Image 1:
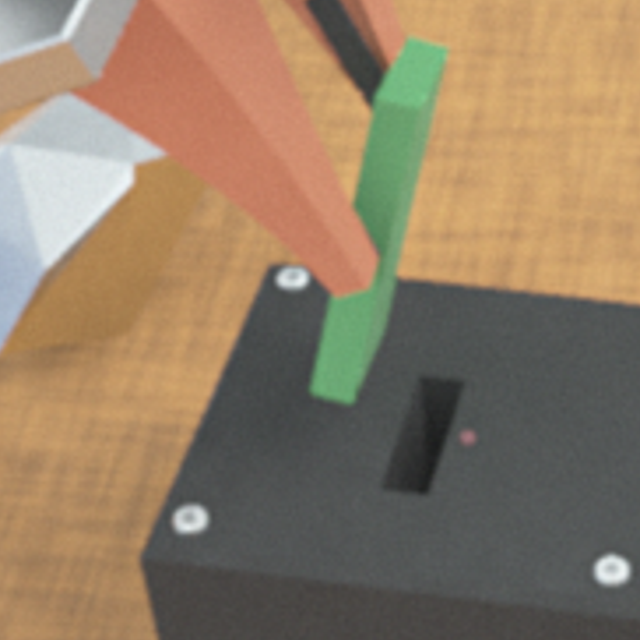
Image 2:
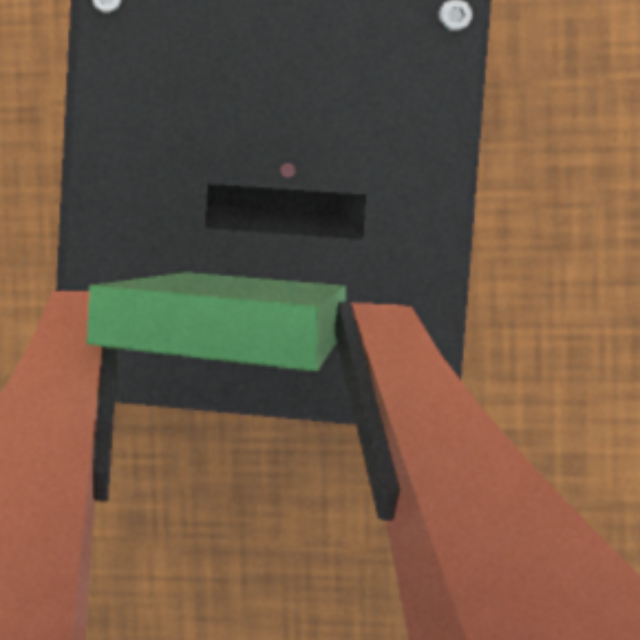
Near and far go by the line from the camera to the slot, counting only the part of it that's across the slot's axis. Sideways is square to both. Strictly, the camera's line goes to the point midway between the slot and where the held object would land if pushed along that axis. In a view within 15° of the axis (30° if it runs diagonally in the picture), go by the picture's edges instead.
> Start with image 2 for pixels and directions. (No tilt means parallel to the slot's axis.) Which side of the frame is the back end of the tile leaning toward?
Left
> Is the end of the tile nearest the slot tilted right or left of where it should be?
right
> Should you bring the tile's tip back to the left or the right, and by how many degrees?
The left, 7°
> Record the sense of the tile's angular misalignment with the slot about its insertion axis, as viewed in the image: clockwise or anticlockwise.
anticlockwise
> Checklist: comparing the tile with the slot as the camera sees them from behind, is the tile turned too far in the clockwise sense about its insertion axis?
No
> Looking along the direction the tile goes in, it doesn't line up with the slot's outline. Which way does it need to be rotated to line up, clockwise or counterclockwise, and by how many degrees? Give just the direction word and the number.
clockwise 2
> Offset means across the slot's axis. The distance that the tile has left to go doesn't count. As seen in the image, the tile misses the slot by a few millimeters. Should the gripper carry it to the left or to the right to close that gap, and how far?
To the right, 8 mm
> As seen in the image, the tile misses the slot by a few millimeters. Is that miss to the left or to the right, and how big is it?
To the left, 8 mm
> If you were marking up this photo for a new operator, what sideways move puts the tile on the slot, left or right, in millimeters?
Right, 8 mm
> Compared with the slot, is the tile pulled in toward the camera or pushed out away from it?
Pushed out
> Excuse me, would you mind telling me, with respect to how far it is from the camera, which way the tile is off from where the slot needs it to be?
Too far from the camera
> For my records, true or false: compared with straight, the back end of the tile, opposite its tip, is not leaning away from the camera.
True
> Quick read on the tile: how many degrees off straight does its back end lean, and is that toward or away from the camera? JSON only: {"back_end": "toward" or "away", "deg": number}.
{"back_end": "toward", "deg": 19}
